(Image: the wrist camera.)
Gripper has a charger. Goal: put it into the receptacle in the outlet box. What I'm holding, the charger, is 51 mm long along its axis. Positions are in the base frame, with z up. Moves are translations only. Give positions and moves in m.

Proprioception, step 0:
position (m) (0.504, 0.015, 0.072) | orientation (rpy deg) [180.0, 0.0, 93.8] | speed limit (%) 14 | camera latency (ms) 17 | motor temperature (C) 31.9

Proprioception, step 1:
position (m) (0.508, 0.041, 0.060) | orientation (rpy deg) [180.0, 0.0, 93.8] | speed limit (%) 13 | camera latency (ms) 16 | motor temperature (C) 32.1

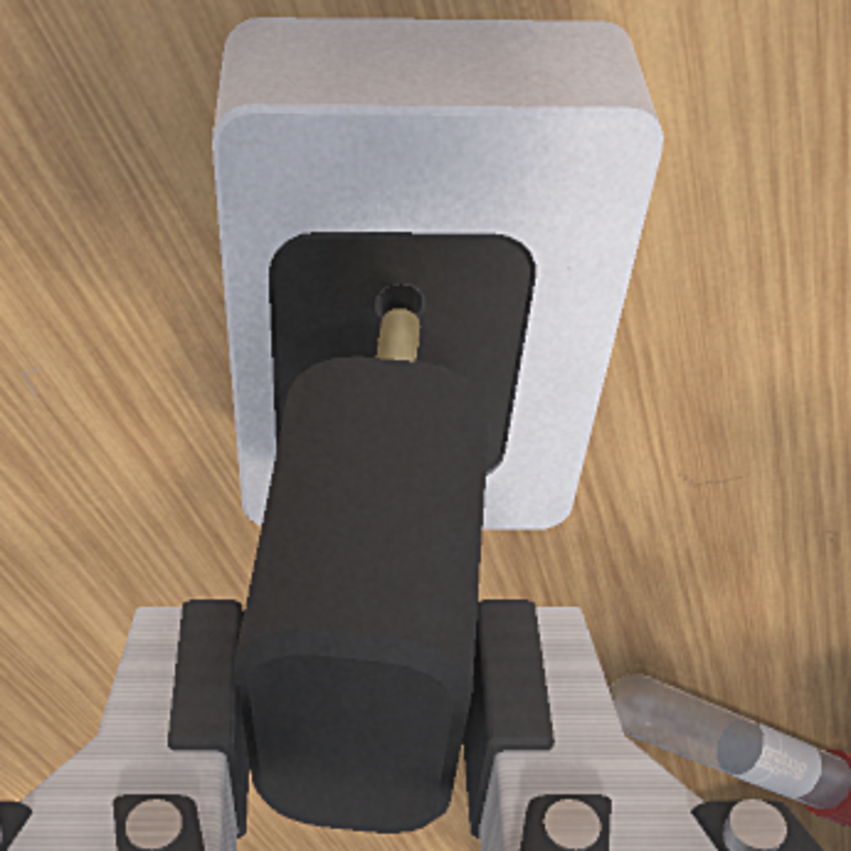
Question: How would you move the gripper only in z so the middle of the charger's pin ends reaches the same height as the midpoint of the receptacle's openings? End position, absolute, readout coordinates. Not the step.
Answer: (0.508, 0.041, 0.058)

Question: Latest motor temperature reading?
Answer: 32.1 C
